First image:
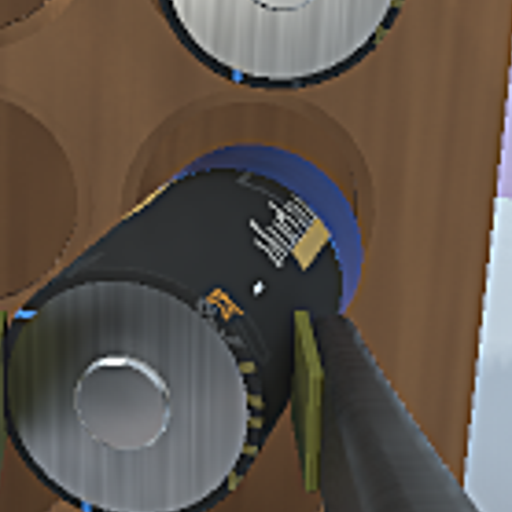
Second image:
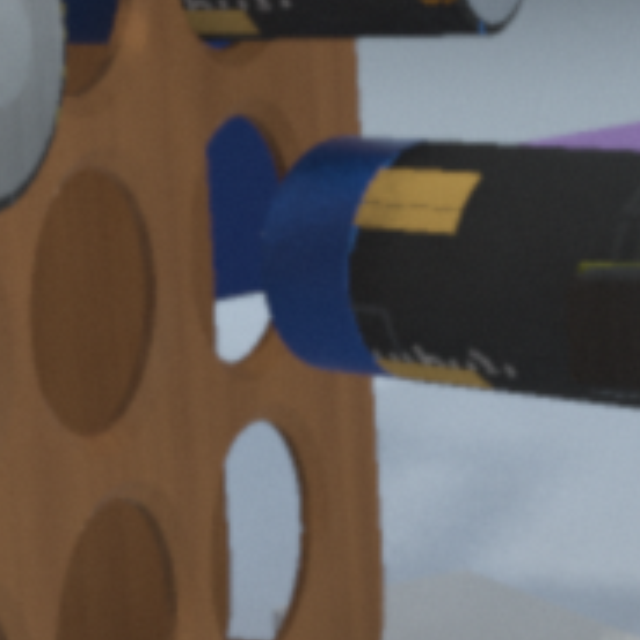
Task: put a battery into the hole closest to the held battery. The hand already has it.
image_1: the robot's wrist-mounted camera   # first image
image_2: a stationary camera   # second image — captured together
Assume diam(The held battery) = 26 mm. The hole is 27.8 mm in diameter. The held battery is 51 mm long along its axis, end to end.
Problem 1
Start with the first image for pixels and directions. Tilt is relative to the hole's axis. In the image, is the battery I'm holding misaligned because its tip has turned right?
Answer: Yes

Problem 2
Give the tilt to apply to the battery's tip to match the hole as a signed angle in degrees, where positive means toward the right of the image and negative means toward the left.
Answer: -17°

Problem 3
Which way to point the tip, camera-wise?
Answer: Toward the camera.

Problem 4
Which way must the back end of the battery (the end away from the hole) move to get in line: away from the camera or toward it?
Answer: Away from the camera

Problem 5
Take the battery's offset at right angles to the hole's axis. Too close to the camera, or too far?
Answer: Too far.
